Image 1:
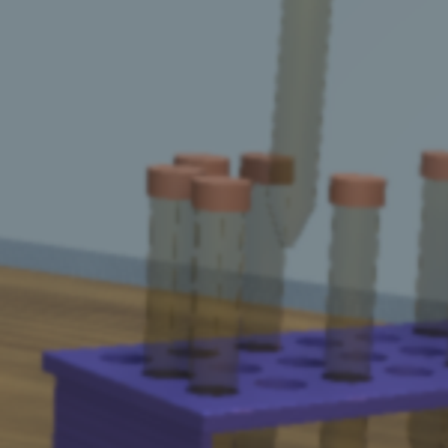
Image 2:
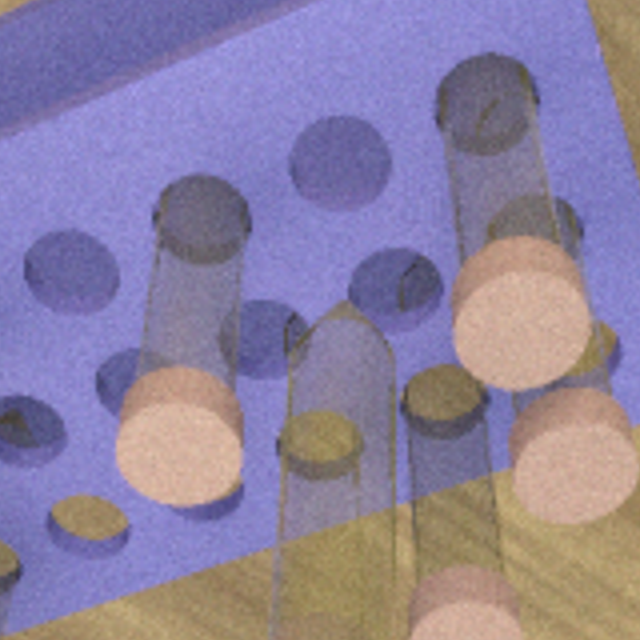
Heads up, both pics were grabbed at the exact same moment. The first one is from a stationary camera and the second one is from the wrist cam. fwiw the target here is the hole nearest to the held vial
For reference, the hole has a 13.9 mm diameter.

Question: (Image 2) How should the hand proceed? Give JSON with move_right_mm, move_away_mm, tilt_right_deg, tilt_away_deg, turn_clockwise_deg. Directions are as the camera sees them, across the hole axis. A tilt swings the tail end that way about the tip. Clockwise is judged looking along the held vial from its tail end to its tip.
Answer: {"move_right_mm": -0.2, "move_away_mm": 0.0, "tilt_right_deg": 2, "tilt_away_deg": -1, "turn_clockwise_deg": 0}
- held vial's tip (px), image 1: (287, 245)
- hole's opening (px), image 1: (281, 383)
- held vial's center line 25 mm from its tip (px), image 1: (295, 149)
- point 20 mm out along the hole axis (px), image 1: (285, 308)
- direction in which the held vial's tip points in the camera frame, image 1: [-0.11, 0.98, 0.16]
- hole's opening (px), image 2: (340, 165)
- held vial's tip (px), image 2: (344, 311)
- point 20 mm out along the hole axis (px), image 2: (341, 240)
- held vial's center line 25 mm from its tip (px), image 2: (339, 439)
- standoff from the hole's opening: 36.5 mm
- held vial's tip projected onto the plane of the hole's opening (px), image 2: (341, 164)
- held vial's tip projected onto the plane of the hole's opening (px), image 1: (280, 383)
